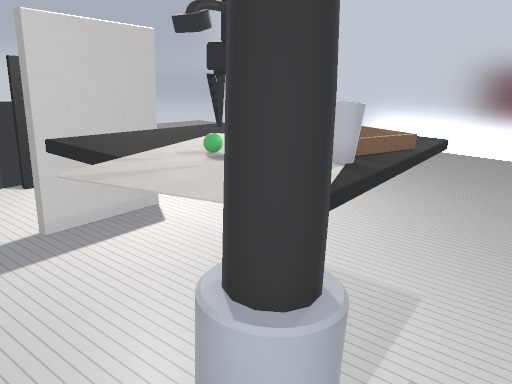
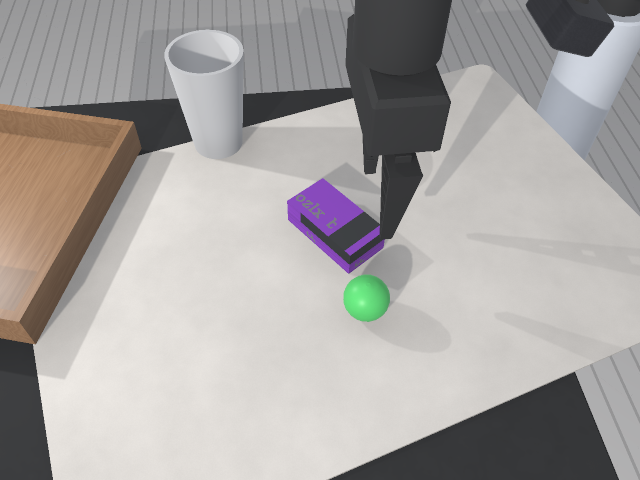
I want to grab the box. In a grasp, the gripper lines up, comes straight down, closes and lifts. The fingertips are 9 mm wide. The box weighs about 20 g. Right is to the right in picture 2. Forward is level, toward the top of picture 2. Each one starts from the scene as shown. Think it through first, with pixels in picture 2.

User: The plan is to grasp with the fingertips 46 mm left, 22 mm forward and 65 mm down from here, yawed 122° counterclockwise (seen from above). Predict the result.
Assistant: Open fingertips: (289, 251) and (345, 216)
Their height above the table: -13 mm
Way in: a finger hits the table at (343, 204).
Answer: A finger hits the table on the way in.

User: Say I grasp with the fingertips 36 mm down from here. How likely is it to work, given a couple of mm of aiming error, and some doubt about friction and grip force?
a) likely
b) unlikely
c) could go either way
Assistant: Open fingertips: (367, 203) and (380, 262)
Their height above the table: 16 mm
Way in: clear.
The fingers overlap it by 9 mm from their tips.
They meet a corner or a slope.
That's too steep for friction to hold.
Answer: b

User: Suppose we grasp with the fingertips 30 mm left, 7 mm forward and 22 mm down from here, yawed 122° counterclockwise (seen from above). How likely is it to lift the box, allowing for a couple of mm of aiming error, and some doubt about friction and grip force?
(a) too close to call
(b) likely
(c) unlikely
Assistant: Open fingertips: (307, 233) and (366, 196)
Their height above the table: 30 mm
Way in: clear.
Between the pads: nothing. They close 5 mm short of it.
Answer: c

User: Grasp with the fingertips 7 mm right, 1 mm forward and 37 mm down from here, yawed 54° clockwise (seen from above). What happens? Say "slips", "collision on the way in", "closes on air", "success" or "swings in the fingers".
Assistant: Open fingertips: (355, 252) and (407, 212)
Their height above the table: 15 mm
Way in: a finger hits the box at (358, 249).
Answer: collision on the way in

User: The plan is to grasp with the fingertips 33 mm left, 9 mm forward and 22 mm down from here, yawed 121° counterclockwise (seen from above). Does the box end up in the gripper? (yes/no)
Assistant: Open fingertips: (303, 231) and (363, 195)
Their height above the table: 30 mm
Way in: clear.
Between the pads: nothing. They close 5 mm short of it.
Answer: no
